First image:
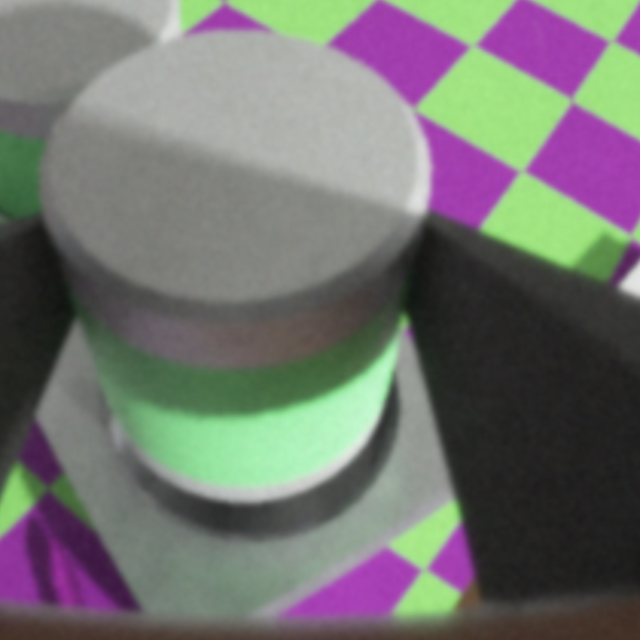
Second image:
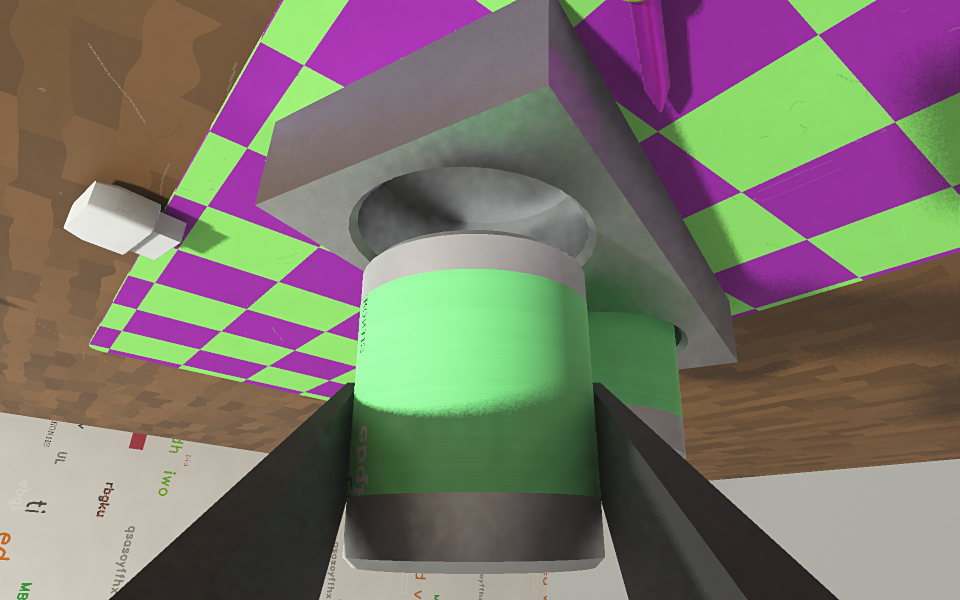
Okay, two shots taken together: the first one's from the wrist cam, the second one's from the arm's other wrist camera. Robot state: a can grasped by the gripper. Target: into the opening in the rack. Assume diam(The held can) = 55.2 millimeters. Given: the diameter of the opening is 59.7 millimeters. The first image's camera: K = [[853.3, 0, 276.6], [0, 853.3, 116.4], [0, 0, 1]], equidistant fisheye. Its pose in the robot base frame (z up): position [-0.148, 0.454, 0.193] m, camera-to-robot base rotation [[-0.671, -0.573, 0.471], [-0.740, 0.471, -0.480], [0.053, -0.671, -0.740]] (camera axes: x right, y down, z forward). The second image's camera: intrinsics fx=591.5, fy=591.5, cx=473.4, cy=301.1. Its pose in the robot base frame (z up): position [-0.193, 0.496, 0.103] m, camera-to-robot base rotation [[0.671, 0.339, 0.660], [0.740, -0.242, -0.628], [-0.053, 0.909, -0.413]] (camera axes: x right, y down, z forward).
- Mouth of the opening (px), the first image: [250, 396]
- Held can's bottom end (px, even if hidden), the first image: [246, 376]
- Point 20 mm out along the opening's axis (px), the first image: [252, 354]
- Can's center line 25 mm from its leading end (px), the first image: [242, 309]
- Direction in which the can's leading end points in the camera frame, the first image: [0.00, 0.71, 0.70]
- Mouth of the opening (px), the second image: [472, 242]
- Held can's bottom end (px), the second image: [473, 277]
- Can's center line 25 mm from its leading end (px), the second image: [473, 373]
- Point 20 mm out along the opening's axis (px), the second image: [467, 313]
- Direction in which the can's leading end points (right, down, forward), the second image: [0.00, -0.93, 0.36]
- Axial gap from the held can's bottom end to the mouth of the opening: 10.1 mm
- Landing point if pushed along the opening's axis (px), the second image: [475, 243]
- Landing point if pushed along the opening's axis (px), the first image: [245, 395]
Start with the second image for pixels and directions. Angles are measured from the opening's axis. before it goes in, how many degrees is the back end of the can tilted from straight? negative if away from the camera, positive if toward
-3.2°
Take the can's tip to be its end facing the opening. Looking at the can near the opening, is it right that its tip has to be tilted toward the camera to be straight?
No
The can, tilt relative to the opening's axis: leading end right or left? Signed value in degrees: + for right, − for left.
-3.1
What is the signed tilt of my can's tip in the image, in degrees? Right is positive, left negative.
-3.1°
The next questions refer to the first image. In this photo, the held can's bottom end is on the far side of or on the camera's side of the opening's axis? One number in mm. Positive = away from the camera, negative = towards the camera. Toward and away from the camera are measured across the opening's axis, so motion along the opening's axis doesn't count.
0.0
